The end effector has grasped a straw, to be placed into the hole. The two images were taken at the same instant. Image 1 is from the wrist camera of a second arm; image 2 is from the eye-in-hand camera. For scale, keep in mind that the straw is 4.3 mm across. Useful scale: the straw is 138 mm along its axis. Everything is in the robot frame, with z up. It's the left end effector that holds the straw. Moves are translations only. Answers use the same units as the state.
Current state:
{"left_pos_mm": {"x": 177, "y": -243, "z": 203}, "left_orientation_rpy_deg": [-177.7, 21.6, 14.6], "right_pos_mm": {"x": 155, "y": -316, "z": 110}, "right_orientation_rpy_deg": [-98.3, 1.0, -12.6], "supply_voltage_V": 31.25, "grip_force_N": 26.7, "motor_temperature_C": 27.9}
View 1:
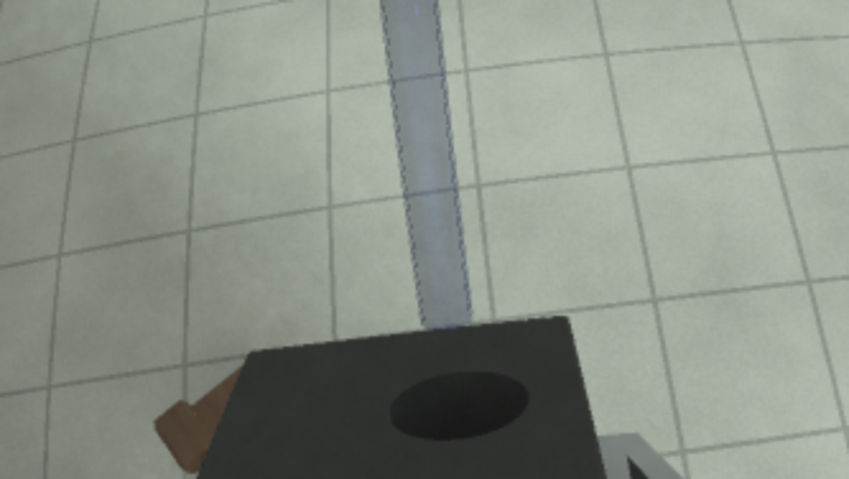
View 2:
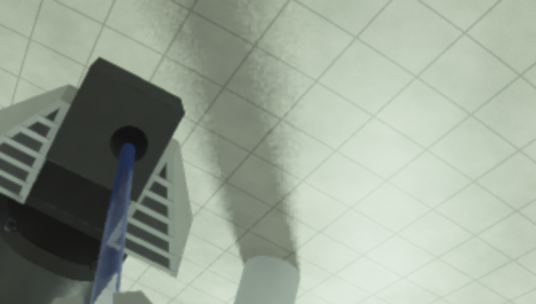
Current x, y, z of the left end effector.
{"x": 177, "y": -243, "z": 203}
